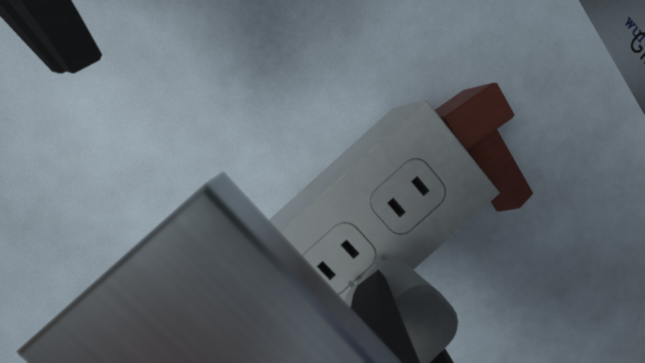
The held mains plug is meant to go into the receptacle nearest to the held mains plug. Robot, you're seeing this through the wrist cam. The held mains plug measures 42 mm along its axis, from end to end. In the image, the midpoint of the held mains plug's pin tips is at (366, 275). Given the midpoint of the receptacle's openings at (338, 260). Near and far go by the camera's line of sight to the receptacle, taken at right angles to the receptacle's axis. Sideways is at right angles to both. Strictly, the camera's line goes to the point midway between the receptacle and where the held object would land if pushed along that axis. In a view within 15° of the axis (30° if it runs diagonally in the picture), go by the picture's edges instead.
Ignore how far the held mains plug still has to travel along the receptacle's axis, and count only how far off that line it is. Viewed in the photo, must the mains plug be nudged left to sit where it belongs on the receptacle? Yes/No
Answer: Yes
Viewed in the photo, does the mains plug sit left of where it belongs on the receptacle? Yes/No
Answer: No
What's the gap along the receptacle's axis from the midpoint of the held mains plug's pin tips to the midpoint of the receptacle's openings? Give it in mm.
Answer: 4.7 mm
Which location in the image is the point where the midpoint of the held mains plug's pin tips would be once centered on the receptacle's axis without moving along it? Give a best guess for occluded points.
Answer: (340, 264)
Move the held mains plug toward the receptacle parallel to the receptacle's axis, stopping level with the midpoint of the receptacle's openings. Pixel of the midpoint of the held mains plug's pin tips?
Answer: (363, 270)
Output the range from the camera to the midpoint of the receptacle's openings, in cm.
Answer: 14.2 cm
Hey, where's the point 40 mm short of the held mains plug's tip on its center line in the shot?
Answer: (409, 330)
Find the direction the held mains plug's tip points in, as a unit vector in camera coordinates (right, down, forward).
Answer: [-0.18, -0.12, 0.98]
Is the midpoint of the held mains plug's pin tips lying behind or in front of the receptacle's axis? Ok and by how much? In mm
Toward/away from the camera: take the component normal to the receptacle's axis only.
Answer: behind, 9.0 mm
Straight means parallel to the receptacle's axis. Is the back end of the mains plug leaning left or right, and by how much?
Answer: Right, 4°
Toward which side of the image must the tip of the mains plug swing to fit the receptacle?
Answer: Right
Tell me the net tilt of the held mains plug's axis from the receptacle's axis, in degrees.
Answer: 4°
